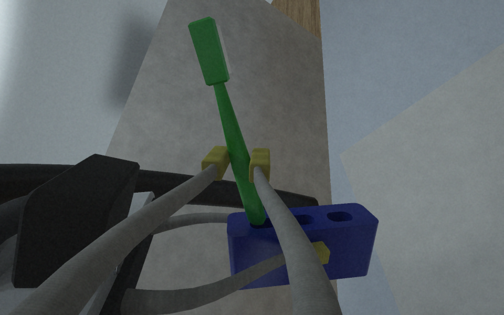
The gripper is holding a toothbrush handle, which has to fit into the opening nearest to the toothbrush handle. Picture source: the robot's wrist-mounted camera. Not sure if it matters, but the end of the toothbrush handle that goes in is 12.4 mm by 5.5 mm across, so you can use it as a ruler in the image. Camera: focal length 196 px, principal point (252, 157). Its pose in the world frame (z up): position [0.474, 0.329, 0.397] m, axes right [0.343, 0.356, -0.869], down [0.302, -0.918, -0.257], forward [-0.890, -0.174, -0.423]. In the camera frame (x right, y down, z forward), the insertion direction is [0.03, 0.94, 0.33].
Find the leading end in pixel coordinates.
(258, 223)
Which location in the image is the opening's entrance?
(262, 223)
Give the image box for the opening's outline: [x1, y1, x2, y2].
[249, 217, 275, 228]
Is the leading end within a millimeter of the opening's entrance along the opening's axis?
yes
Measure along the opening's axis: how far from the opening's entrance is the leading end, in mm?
0.9 mm
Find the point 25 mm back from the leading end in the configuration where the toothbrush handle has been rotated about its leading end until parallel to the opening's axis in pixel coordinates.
(257, 190)
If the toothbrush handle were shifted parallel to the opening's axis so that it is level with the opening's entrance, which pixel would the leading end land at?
(258, 224)
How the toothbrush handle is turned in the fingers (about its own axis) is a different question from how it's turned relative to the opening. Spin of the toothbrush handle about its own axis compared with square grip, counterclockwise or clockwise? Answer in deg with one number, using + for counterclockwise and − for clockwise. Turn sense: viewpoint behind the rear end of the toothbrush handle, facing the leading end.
-6
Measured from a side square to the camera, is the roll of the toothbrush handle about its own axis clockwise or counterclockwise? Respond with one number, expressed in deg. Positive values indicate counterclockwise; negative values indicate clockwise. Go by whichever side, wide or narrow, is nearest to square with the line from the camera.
-20
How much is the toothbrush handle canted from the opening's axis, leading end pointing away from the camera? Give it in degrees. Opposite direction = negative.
6
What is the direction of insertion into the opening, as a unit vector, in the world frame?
[0.00, -0.91, -0.41]
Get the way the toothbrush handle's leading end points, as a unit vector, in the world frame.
[-0.03, -0.80, -0.60]
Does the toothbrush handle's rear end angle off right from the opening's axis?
no
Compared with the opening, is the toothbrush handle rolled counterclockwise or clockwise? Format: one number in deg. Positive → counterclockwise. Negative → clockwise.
-16
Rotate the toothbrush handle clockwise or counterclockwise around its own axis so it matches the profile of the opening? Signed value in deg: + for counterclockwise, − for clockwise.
16
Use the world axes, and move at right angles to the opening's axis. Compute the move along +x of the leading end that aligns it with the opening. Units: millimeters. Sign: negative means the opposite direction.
0.1
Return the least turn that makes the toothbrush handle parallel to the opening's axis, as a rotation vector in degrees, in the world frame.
[-12, -1, 2]
